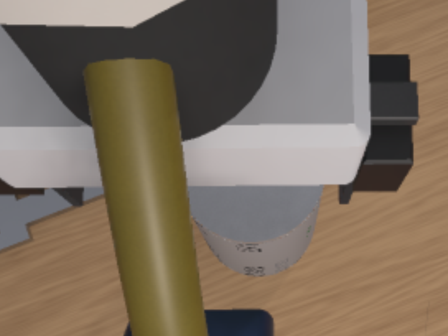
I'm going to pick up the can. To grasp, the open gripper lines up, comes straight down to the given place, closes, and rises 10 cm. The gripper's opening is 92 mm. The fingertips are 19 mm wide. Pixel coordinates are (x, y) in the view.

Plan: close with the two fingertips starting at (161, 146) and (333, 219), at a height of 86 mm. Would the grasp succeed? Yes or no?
Yes
